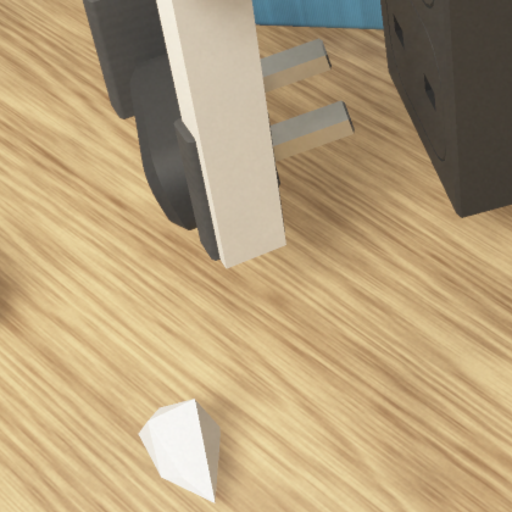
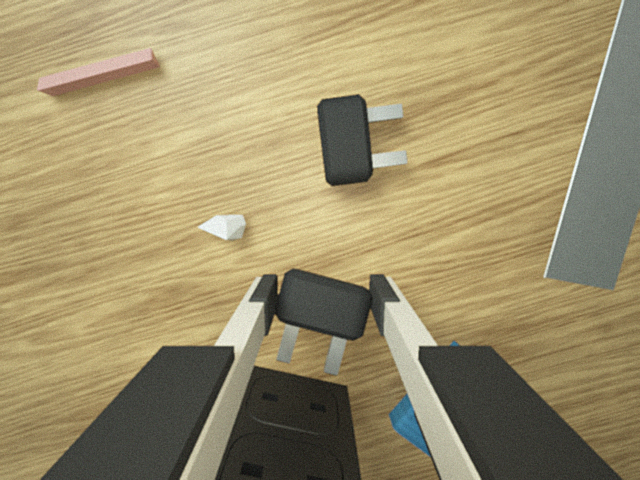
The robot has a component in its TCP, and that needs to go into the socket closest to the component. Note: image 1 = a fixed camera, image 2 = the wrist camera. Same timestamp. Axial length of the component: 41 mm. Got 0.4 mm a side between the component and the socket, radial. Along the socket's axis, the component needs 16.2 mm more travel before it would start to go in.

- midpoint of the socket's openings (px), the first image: (413, 60)
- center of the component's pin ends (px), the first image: (338, 83)
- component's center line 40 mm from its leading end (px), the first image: (156, 148)
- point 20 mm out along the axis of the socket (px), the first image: (321, 83)
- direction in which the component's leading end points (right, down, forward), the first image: [0.94, -0.34, 0.05]
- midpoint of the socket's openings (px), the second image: (294, 402)
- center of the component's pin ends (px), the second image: (306, 366)
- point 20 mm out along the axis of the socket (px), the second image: (303, 361)
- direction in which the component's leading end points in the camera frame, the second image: [-0.26, 0.97, -0.04]
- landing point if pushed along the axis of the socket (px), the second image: (298, 399)
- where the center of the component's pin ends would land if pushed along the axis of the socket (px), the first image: (412, 65)

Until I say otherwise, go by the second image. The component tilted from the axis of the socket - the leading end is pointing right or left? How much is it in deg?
left, 1°

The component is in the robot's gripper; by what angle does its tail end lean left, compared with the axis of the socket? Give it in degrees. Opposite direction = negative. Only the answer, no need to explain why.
-1

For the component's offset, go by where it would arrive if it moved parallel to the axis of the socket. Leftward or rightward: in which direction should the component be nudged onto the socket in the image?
Leftward

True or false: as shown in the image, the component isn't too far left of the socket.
True

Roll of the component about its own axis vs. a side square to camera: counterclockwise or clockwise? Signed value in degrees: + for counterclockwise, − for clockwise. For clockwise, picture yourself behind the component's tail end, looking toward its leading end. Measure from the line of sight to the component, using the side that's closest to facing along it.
6

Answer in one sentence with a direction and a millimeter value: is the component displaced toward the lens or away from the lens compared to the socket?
It is displaced 3 mm away from the lens.

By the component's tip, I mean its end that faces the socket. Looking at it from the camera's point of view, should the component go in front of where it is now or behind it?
front

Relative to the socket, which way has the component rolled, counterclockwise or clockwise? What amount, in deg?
0°

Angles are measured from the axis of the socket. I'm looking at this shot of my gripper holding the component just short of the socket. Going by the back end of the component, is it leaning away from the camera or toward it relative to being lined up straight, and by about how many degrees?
Away from the camera, 9°

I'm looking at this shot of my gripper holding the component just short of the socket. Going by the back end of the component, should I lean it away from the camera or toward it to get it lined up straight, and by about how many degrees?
Toward the camera, 9°
